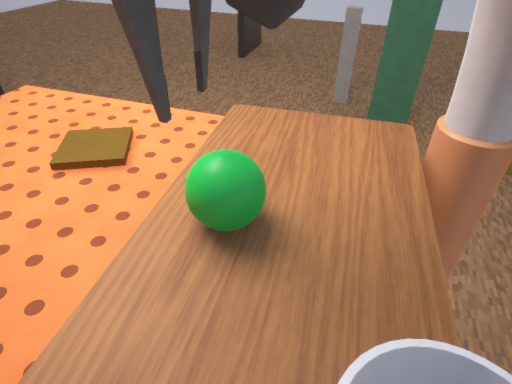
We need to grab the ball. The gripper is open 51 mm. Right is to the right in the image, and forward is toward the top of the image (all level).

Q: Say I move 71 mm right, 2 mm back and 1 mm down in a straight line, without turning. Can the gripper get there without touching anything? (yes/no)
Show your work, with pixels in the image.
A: Path of the gripper's tip: [185, 104] to [283, 108]
Height above the table: 103 mm to 101 mm
Nothing is in the way.
Answer: yes
